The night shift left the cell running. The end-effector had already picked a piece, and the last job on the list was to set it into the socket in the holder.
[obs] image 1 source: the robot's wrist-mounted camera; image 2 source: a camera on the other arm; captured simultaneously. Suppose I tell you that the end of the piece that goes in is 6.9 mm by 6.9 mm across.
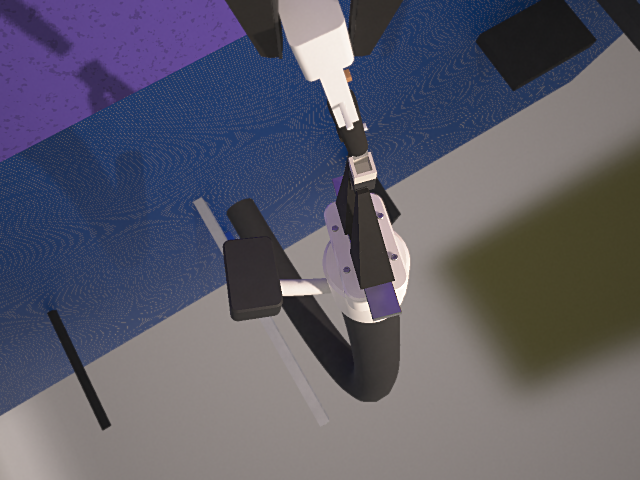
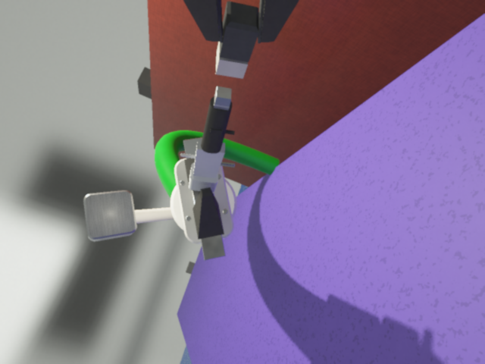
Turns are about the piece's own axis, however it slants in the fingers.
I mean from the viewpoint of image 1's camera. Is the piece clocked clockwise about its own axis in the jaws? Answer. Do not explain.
No
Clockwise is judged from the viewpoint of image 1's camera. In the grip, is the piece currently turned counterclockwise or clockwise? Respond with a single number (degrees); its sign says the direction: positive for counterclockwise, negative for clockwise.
16.0
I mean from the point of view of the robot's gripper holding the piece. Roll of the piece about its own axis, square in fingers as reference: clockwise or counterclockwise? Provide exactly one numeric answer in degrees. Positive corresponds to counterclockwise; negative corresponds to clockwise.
16.0
